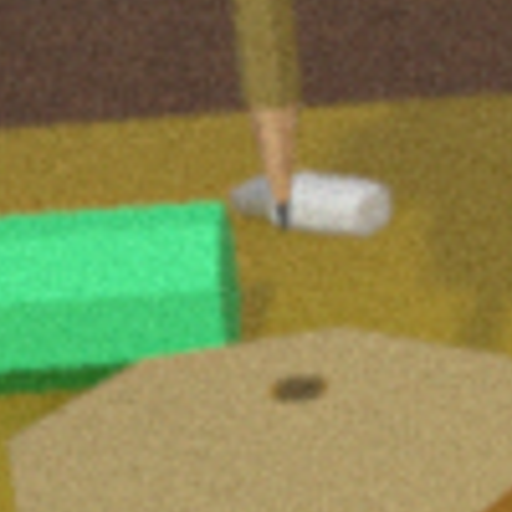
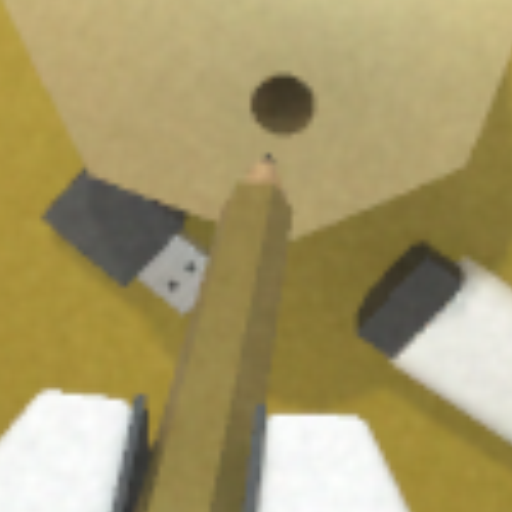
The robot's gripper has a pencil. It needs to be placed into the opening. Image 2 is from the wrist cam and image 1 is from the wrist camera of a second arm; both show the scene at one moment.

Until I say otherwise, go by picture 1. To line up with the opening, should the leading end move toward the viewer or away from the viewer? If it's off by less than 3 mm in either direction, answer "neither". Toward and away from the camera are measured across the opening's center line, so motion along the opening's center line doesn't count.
neither
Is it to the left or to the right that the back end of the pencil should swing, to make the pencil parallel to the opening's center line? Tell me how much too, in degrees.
0°
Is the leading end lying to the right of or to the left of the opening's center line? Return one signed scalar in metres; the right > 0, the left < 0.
0.000
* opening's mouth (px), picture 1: [298, 388]
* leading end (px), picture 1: [285, 230]
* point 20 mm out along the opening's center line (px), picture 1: [284, 252]
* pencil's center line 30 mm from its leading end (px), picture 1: [262, 14]
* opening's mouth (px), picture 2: [283, 105]
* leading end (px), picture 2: [268, 157]
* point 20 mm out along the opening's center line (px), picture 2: [273, 150]
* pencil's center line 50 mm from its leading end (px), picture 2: [229, 338]
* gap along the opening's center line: 0.023 m
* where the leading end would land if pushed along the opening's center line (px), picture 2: [279, 103]
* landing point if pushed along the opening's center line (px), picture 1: [301, 389]
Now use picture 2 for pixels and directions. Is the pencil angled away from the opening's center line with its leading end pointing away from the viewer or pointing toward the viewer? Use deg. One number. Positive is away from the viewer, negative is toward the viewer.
0
